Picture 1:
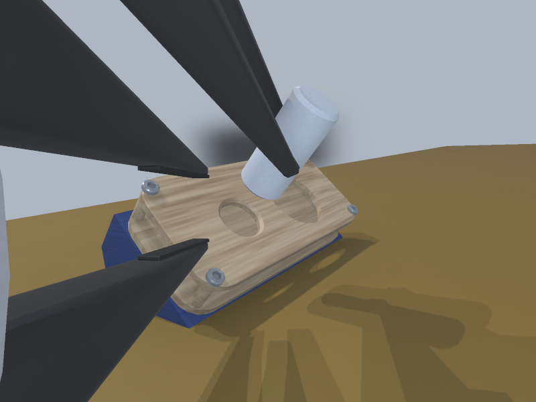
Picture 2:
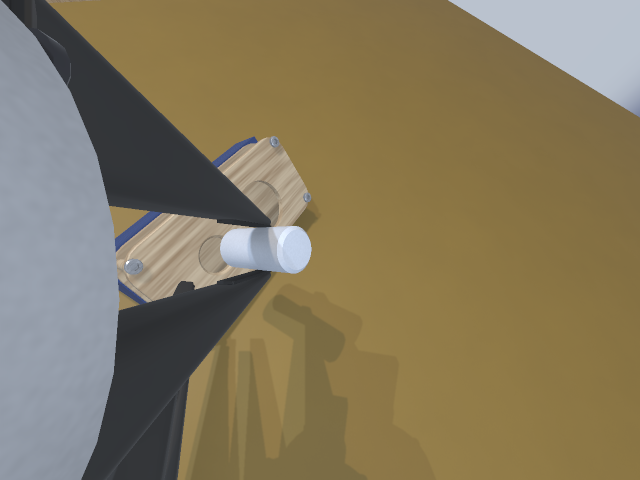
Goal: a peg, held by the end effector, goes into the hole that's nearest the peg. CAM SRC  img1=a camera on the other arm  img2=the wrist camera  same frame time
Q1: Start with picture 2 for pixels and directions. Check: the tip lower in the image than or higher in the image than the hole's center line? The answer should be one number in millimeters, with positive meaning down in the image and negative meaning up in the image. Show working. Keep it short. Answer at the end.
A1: Tip at [236, 248], hole at [218, 255]
Gap along the axis ≈ 16.8 mm
Pushed straight in, it lands at [218, 247]
Its miss has a component of 7.7 px up in the image
Scale that way ≈ 1.86 px/mm
Offset = 7.7 / 1.86 = 4.1 mm
=> -4.1
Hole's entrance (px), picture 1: [241, 217]
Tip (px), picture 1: [260, 184]
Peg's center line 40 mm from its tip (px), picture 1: [313, 108]
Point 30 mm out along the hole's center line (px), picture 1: [275, 168]
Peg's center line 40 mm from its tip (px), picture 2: [291, 249]
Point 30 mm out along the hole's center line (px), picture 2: [251, 257]
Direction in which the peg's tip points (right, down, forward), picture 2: [-0.76, 0.00, 0.65]
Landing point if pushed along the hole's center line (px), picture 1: [242, 210]
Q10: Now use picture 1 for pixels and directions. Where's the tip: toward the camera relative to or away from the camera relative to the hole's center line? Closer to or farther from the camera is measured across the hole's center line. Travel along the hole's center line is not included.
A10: Away
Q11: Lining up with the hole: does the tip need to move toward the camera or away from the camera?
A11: Toward
